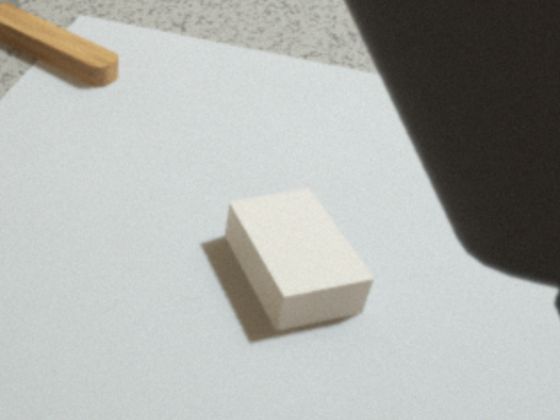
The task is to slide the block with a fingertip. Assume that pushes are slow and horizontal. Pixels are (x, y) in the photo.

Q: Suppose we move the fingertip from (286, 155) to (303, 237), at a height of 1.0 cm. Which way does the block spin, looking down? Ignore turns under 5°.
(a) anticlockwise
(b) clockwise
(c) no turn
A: b

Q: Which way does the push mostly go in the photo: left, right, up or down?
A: down
